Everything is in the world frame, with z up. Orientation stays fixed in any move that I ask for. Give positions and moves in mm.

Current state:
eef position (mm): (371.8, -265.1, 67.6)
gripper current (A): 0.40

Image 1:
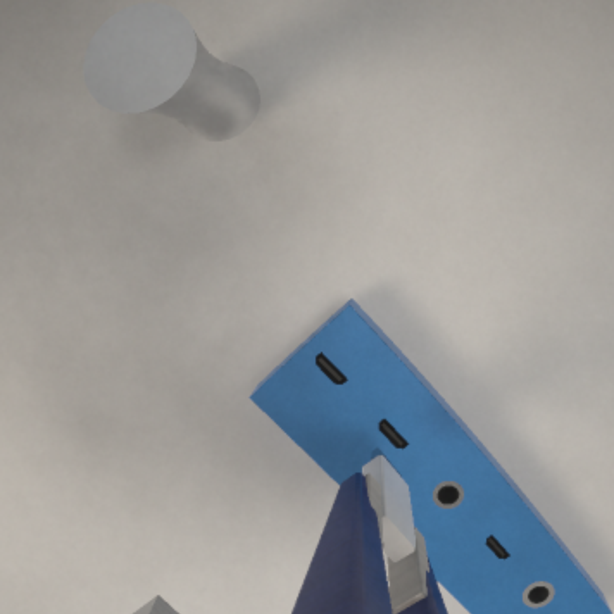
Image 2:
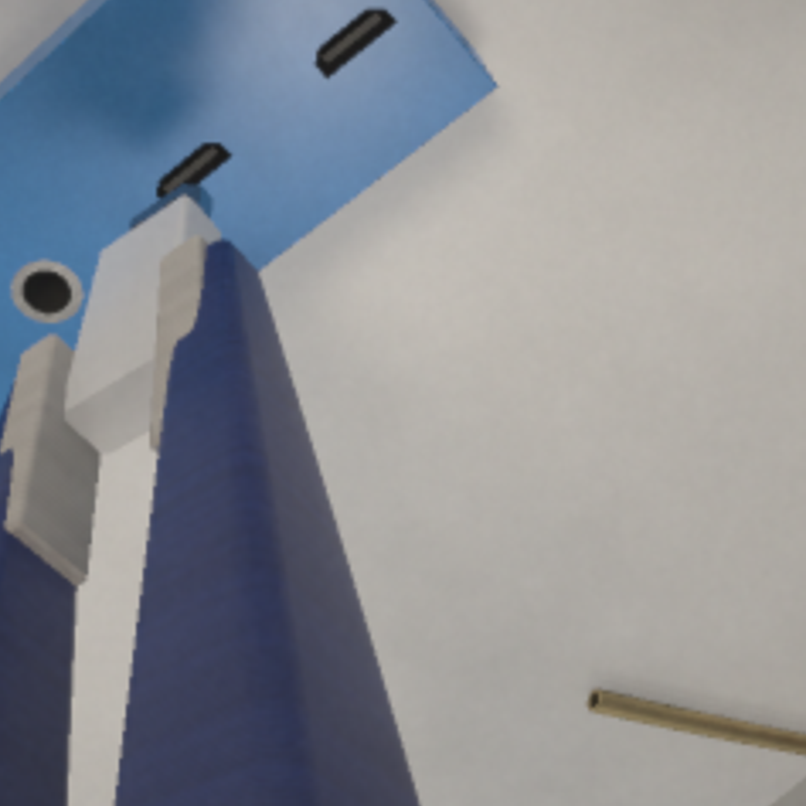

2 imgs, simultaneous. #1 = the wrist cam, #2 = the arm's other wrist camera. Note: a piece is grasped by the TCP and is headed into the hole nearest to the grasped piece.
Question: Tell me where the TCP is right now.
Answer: (371.8, -265.1, 67.6)
